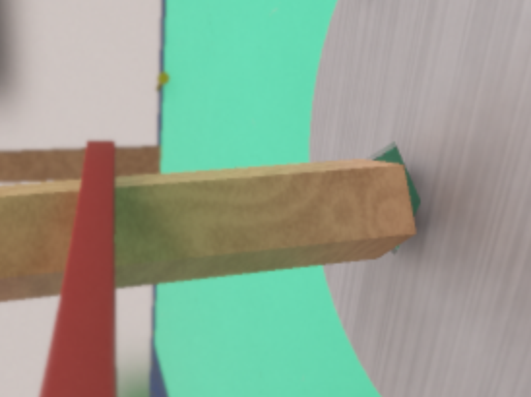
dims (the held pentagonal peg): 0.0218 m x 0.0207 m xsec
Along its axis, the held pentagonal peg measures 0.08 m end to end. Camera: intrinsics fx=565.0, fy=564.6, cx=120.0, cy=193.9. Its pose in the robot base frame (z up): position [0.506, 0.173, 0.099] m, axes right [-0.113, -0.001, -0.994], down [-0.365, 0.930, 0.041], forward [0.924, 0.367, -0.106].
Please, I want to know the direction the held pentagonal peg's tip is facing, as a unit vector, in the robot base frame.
[0.11, 0.00, -0.99]
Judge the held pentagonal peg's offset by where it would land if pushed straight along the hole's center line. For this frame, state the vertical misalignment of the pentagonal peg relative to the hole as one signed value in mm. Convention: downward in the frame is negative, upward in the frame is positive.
-2 mm
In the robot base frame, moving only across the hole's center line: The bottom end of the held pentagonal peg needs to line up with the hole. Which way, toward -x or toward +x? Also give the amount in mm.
+x, 5 mm
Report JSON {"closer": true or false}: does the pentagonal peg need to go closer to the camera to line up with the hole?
{"closer": false}
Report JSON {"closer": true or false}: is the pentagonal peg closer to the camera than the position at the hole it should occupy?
{"closer": true}
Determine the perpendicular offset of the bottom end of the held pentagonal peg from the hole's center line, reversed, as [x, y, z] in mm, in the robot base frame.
[4.8, 0.2, 0.0]
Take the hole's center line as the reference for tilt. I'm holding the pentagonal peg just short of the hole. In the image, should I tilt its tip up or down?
Down
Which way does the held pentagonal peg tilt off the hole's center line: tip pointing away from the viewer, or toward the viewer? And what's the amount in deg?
Away, 6°
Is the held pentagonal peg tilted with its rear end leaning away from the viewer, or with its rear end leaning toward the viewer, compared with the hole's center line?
Toward
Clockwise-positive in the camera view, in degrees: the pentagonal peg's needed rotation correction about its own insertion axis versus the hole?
-24°
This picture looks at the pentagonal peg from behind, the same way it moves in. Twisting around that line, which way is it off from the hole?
Clockwise.
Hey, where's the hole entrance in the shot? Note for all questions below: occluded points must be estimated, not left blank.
[384, 197]
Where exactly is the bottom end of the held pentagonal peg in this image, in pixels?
[379, 205]
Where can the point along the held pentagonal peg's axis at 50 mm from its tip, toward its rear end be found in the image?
[147, 227]
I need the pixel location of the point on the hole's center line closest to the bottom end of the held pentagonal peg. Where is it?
[367, 198]
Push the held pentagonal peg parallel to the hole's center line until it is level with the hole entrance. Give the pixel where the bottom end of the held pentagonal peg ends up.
[396, 204]
